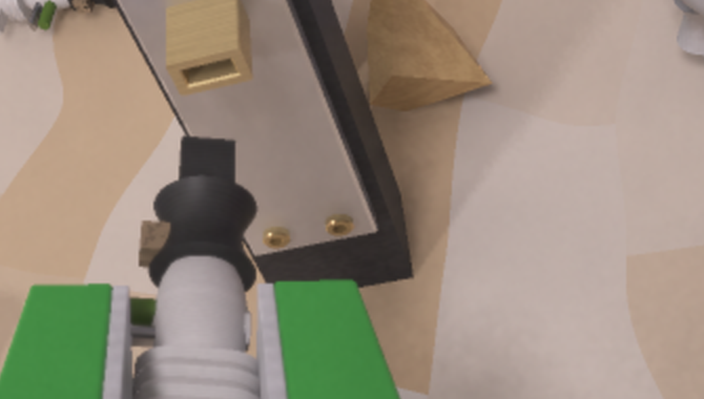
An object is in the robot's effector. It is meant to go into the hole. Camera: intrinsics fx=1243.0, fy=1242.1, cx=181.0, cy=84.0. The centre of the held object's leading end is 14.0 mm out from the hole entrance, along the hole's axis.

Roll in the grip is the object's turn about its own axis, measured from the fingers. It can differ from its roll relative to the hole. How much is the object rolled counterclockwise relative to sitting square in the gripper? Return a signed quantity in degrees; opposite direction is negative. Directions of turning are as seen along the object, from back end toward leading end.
-5

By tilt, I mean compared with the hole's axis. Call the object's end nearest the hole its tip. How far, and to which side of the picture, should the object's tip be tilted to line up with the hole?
3° to the left

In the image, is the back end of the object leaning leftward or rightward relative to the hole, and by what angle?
Leftward, 3°

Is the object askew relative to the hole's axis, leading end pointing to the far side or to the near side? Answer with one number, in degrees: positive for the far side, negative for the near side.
1

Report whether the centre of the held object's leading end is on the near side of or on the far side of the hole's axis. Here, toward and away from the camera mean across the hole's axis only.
Near side

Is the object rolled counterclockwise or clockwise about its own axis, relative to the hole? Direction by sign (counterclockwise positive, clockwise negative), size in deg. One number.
-23

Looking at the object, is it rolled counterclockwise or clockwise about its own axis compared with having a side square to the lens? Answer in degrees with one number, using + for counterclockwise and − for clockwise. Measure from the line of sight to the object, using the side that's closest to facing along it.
-3

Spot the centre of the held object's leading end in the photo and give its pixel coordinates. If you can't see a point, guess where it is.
[207, 145]

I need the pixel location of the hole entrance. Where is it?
[209, 72]

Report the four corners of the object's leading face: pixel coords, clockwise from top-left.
[181, 135], [235, 139], [233, 154], [180, 150]

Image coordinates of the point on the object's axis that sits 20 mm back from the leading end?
[202, 280]

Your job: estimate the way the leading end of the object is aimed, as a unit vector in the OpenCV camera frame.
[0.05, -0.73, 0.68]

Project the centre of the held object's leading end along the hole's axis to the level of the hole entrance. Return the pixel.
[205, 61]
